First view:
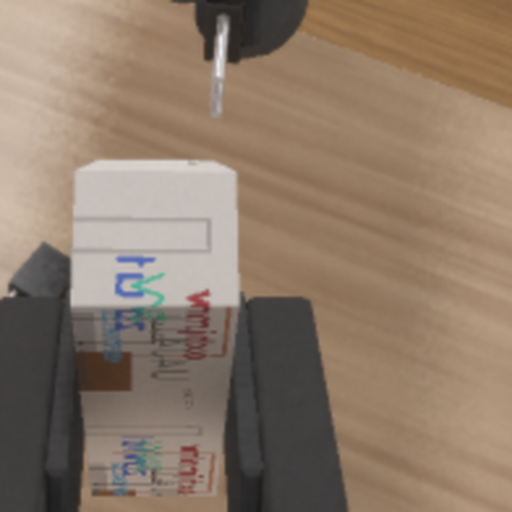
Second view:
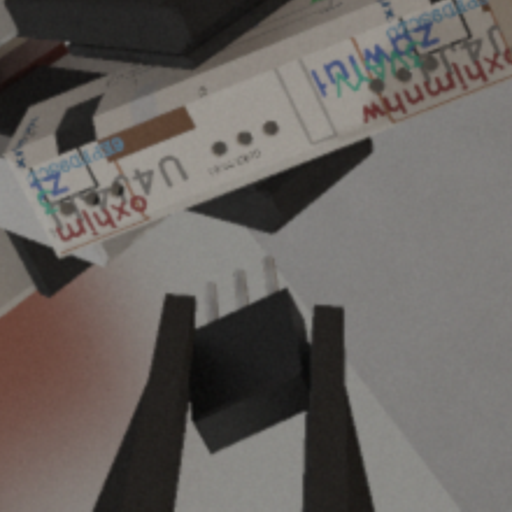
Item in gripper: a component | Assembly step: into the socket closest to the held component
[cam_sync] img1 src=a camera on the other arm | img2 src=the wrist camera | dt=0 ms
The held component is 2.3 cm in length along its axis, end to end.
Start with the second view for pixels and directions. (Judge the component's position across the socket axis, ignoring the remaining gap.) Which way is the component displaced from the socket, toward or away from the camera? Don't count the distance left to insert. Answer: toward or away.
away
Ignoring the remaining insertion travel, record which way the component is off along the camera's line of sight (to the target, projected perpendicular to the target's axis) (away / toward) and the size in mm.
Away, 5.5 mm
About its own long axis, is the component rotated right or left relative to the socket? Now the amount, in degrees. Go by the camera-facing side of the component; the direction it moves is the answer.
0°
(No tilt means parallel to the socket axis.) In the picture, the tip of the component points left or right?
left
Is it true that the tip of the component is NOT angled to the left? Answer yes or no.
no
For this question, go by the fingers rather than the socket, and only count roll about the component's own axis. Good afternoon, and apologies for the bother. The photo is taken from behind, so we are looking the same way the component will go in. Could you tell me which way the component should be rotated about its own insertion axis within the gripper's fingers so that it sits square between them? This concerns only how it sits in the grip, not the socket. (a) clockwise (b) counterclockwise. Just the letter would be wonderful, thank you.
a
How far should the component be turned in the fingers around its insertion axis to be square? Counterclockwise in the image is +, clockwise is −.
-28°
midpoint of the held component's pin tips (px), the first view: (216, 97)
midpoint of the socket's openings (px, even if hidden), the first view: (166, 267)
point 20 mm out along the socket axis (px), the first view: (166, 108)
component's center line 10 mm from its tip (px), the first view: (223, 31)
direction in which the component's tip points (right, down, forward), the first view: [-0.10, 0.78, -0.62]
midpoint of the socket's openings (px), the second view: (245, 138)
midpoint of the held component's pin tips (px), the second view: (239, 273)
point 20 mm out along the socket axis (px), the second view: (227, 221)
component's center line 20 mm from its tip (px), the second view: (253, 392)
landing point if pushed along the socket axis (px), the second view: (256, 182)
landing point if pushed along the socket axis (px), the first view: (218, 263)
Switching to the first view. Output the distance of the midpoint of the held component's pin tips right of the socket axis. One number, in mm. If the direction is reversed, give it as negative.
5.9
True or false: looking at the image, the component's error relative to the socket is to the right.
True
